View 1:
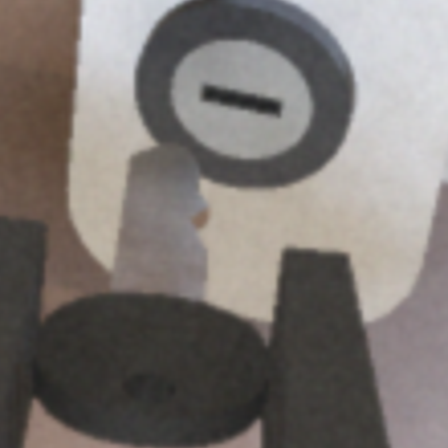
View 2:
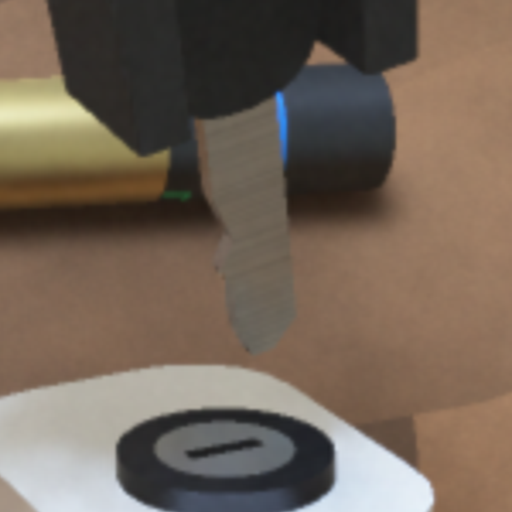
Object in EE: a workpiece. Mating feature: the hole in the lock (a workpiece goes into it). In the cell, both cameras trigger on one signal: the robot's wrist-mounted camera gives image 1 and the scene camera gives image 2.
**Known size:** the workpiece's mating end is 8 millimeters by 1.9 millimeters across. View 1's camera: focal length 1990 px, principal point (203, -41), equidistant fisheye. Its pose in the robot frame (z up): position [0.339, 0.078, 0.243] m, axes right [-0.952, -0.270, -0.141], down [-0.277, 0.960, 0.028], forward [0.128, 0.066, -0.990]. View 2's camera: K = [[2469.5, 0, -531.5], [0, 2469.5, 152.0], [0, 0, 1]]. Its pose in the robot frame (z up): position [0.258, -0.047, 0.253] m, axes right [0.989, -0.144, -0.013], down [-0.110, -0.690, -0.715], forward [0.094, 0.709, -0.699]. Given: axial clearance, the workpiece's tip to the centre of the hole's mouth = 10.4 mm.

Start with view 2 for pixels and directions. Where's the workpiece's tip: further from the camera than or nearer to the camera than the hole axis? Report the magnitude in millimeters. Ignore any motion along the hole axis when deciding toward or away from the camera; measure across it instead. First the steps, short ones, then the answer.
View 2: leading end at (258, 347), hole at (224, 449)
View 1: leading end at (173, 154), hole at (241, 100)
Let g be the gap along the axis, d the offset away from view 2's camera, and s the offset to the right in view 2
s ≈ 3.7 mm
In view 2 it looks 10.4 mm out along the axis: 0.91 g + 0.41 d = 10.4
In view 1 it looks 7.0 mm out along the axis: 0.59 g + 0.77 d - 0.24 s = 7.0
Solving: g = 10.4 mm, d = 2.3 mm
So: further, 2.3 mm
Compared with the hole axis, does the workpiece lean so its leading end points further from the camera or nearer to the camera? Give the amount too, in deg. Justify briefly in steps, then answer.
If it were straight, the workpiece would be seen about 68° from end-on
It's seen about 54° from end-on
Its back end leans 68 - 54 = 14° nearer to the camera, so its leading end points further from the camera
So: further, 14°
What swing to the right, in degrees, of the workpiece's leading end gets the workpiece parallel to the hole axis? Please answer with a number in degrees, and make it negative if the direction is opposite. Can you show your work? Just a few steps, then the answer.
Leading end at (258, 347)
30 mm back along its center line: (234, 100)
If it were straight, that would be at (249, 68)
The difference has a component of 16.9 px to the left
At about 10.58 px/mm, that's 16.9 / 10.58 = 1.6 mm
Its back end leans asin(1.6 / 30) = 3° that way, so its leading end points to the right
So: -3
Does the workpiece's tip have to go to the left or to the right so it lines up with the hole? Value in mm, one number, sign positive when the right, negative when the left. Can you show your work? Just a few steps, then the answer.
Leading end at (258, 347), hole at (224, 449)
Gap along the axis ≈ 10.4 mm
Pushed straight in, it lands at (261, 440)
Its miss has a component of 37.5 px to the right
Scale that way ≈ 10.01 px/mm
Offset = 37.5 / 10.01 = 3.7 mm
So: -3.7
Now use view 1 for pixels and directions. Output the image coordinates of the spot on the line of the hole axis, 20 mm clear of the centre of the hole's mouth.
(196, 222)
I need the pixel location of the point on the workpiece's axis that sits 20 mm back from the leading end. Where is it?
(163, 254)
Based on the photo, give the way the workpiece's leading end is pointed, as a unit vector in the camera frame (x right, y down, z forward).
[0.03, -0.34, 0.94]
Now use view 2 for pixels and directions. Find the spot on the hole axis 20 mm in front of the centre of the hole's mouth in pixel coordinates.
(217, 268)
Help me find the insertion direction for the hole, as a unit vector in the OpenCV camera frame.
[0.12, 0.95, 0.28]
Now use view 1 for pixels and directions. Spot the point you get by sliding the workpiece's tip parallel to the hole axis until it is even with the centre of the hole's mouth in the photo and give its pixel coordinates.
(197, 93)
